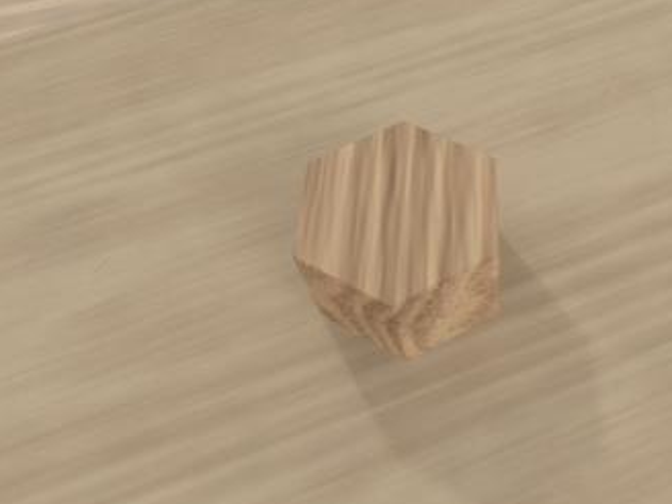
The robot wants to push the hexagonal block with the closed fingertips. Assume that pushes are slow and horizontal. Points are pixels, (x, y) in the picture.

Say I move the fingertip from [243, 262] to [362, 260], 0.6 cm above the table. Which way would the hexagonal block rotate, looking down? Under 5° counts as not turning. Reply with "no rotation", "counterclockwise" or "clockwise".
no rotation
